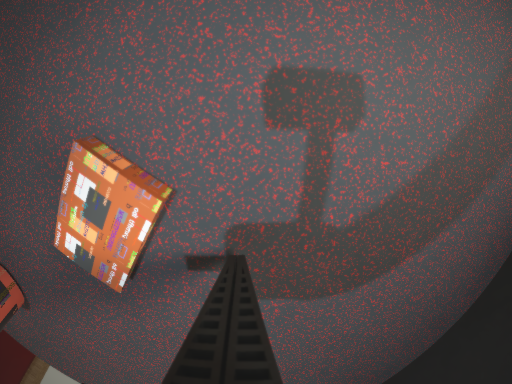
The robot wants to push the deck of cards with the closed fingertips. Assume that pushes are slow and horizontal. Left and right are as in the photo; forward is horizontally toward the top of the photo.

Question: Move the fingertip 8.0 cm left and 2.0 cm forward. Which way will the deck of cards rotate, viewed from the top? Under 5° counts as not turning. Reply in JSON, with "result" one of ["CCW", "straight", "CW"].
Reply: {"result": "straight"}

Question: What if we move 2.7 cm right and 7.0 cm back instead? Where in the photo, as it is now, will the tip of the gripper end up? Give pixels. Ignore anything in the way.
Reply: (274, 323)

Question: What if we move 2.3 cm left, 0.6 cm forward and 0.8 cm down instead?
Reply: (202, 243)
